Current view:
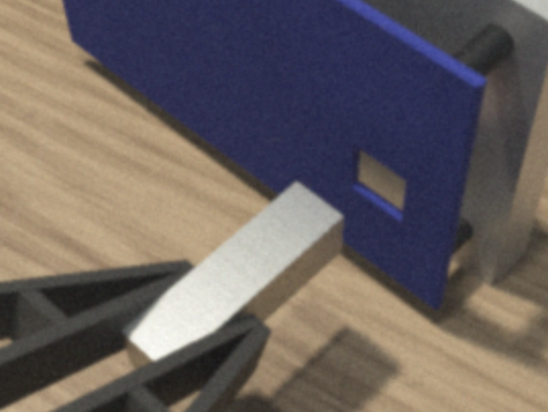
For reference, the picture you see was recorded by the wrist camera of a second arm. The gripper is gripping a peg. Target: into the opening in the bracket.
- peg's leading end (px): x=319, y=217
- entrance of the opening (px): x=377, y=183
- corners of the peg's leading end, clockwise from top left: x=296, y=181, x=343, y=216, x=341, y=252, x=297, y=218
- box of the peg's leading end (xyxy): [296, 181, 343, 252]
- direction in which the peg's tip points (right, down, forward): [0.70, -0.62, 0.36]
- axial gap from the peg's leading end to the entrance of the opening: 12 mm
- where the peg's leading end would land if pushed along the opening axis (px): x=372, y=169
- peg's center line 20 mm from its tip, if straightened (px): x=222, y=305
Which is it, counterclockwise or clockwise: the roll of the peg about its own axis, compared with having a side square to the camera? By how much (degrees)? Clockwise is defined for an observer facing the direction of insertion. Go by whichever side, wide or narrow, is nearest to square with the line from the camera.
counterclockwise, 25.6°
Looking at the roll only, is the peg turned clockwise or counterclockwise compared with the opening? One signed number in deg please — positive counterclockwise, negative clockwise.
0.4
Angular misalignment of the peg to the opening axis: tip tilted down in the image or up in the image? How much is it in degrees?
down, 1.0°
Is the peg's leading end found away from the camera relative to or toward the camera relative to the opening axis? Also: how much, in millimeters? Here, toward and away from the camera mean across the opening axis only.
toward, 2 mm
